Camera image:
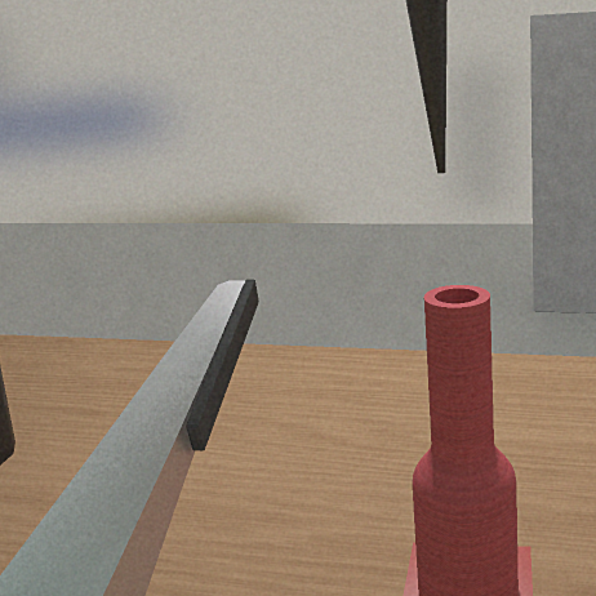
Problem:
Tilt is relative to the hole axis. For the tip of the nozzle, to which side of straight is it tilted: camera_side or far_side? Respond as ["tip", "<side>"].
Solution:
["tip", "far_side"]
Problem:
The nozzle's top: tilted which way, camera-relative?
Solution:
Toward the camera.
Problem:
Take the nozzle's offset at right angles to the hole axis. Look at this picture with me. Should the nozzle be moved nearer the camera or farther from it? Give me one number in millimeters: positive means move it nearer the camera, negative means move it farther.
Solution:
-3 mm
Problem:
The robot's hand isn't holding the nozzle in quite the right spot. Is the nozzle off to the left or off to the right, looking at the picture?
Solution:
It's off to the left.
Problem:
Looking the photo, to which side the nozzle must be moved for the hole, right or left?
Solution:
Right
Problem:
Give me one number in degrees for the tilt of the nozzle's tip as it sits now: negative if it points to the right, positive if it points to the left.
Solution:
-2°
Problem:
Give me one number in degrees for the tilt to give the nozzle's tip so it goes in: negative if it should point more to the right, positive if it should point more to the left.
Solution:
+2°
